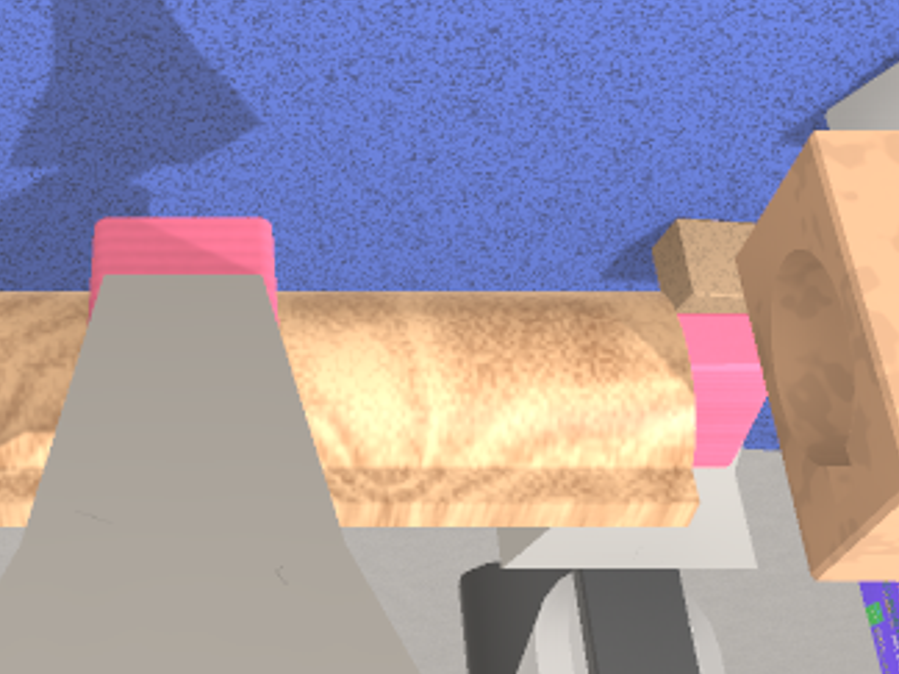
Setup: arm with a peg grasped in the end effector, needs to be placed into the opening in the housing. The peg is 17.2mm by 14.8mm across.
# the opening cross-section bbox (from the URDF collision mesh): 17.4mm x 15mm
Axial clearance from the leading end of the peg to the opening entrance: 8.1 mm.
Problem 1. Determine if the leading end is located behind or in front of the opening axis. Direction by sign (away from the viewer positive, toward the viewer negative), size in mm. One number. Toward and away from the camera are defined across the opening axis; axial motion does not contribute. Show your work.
Leading end at [664, 390], opening at [809, 355]
Gap along the axis ≈ 8.1 mm
Pushed straight in, it lands at [769, 390]
Its miss has a component of 44.2 px away from the viewer
Scale that way ≈ 4.91 px/mm
Offset = 44.2 / 4.91 = 9.0 mm
Answer: +9.0
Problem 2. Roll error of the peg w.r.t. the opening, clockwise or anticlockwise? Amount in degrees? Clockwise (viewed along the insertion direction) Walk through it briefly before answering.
Across its leading end, its midline runs from [641, 292] to [690, 498]
Matched to the opening, that would run from [643, 285] to [687, 504]
So it's rolled about 7° anticlockwise
Answer: Anticlockwise, 7 degrees
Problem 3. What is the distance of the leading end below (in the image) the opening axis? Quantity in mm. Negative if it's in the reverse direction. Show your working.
Leading end at [664, 390], opening at [809, 355]
Gap along the axis ≈ 8.1 mm
Pushed straight in, it lands at [769, 390]
Its miss has a component of 34.7 px toward the bottom of the picture
Scale that way ≈ 14.12 px/mm
Offset = 34.7 / 14.12 = 2.5 mm
Answer: +2.5
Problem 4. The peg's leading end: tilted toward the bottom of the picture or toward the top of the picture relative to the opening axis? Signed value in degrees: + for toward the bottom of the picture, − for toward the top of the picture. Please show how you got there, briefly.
Leading end at [664, 390]
30 mm back along its center line: [276, 390]
If it were straight, that would be at [276, 390]
The difference has a component of 0.0 px toward the top of the picture
At about 13.63 px/mm, that's 0.0 / 13.63 = 0.0 mm
Its rear end leans asin(0.0 / 30) = 0° that way
Answer: 0
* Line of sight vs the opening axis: 69 degrees
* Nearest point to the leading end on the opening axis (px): [697, 355]
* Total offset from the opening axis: 9.3 mm
